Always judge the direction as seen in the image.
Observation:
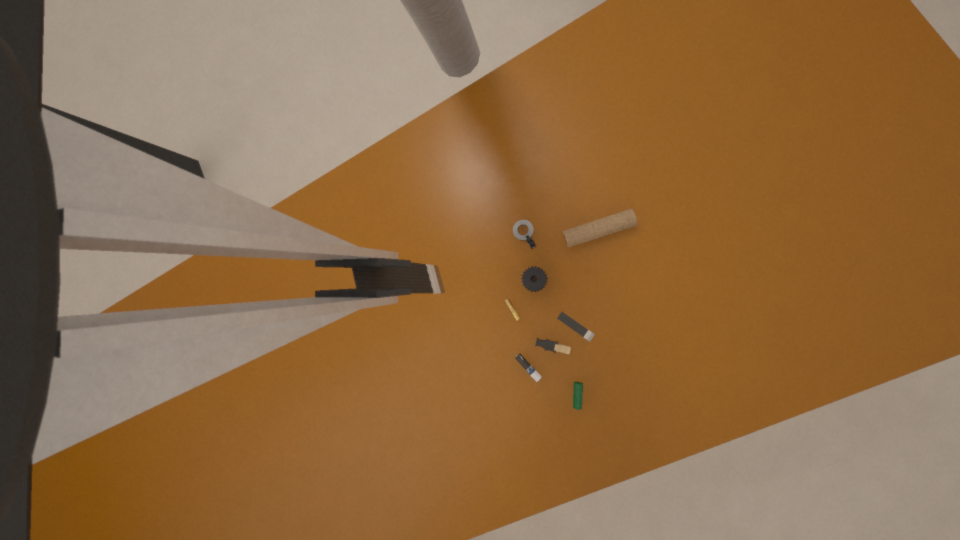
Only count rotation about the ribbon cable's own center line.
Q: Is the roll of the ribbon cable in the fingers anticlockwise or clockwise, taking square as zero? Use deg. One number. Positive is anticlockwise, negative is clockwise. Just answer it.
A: 18

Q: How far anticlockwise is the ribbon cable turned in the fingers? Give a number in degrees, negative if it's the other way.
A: 18
